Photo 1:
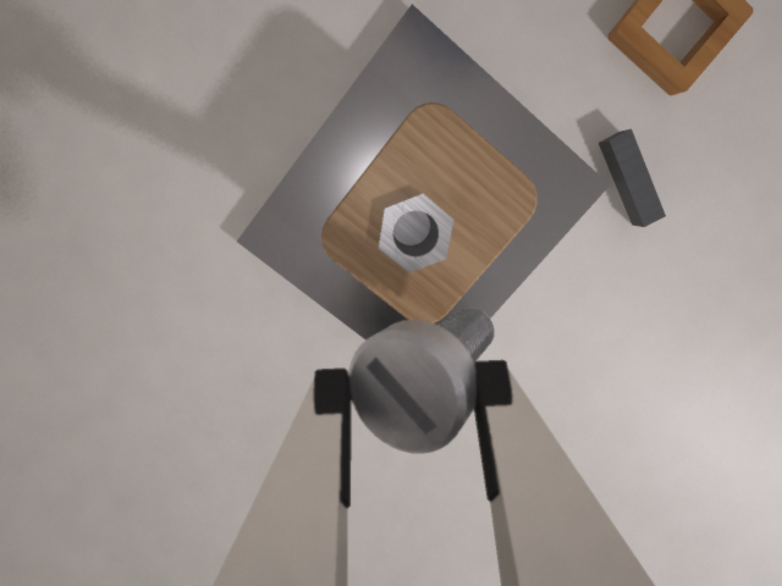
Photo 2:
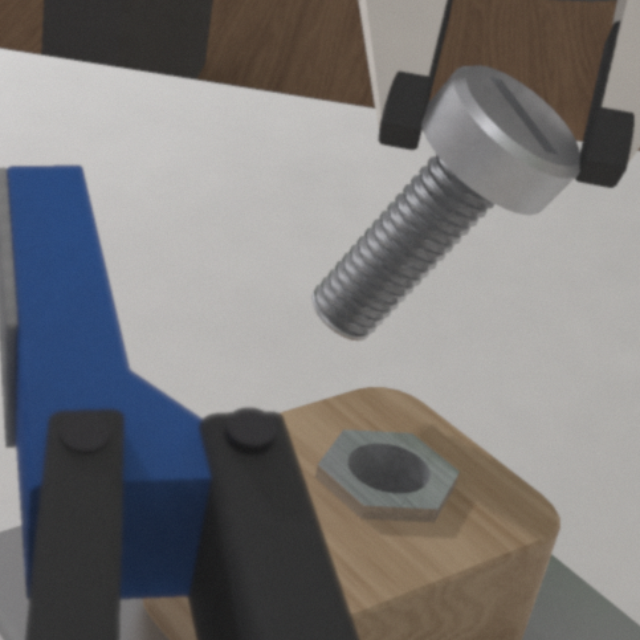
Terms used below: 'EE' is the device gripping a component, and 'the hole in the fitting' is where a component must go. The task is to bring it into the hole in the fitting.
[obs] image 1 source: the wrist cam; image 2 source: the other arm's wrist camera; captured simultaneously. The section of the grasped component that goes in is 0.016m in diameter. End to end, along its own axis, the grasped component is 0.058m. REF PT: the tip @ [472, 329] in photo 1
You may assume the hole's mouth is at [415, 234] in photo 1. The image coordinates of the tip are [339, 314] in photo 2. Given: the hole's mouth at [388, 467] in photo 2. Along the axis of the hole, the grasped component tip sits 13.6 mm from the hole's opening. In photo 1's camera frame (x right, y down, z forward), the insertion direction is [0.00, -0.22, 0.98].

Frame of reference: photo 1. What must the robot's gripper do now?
Tilt the component's rear end 27 deg right, pivoting on its tip. Shift the component 19.1 mm left and 31.4 mm up in the image. Then push it straight in.
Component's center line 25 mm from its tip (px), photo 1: [448, 351]
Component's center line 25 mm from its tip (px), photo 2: [412, 235]
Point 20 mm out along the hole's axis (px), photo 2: [408, 385]
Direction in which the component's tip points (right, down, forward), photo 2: [-0.48, 0.61, 0.63]
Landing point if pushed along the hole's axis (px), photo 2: [329, 367]
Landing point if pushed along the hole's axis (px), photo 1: [465, 317]
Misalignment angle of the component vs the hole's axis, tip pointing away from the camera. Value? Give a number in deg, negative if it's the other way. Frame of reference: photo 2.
3
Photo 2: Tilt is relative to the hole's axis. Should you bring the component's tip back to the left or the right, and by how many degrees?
The right, 27°
